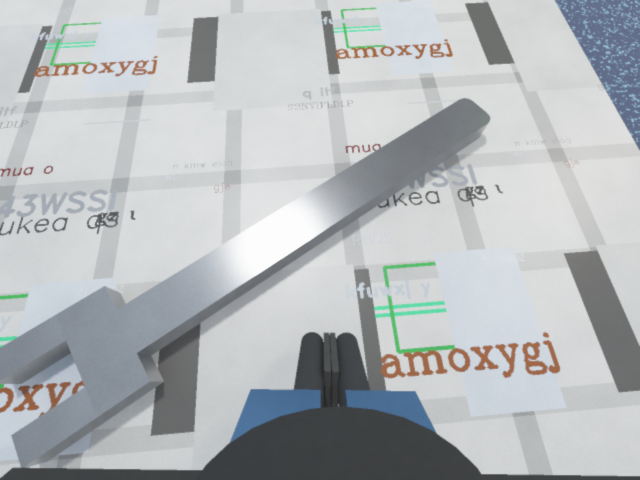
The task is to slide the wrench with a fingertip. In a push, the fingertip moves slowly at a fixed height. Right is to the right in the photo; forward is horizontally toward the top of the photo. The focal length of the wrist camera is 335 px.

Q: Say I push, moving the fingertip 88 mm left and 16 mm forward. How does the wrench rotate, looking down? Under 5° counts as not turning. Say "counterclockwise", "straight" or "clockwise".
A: clockwise
